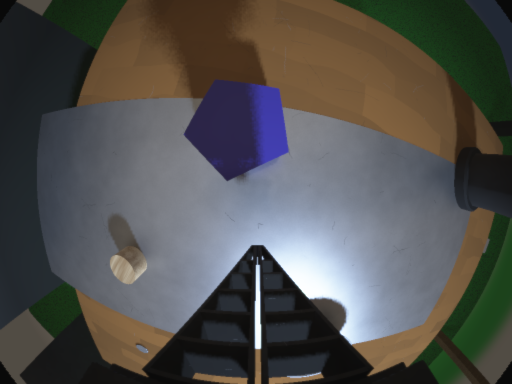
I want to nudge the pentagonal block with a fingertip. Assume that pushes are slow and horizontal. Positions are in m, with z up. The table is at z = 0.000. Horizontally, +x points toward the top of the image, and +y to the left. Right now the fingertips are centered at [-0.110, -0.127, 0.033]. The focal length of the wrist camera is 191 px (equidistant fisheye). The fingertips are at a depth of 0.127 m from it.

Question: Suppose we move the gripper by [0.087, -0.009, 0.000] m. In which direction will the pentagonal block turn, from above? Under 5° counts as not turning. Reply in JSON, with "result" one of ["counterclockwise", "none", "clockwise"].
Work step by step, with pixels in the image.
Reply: The push goes from [257, 249] to [272, 118].
In the image, it goes mostly up.
The center of mass is at [240, 130].
The push's line passes right of the center of mass.
Pushing up, right of the center of mass, turns it counterclockwise.
Answer: {"result": "counterclockwise"}

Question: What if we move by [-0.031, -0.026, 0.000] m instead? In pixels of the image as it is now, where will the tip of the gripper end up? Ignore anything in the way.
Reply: [291, 284]

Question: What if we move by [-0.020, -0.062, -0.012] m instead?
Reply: [333, 262]

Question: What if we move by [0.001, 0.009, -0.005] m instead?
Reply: [244, 244]

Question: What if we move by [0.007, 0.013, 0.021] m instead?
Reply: [234, 253]

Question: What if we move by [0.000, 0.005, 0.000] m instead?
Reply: [250, 249]

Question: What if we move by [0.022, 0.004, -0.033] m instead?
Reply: [253, 208]

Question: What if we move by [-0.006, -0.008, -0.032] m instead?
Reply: [267, 239]

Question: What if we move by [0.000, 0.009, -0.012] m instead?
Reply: [244, 242]
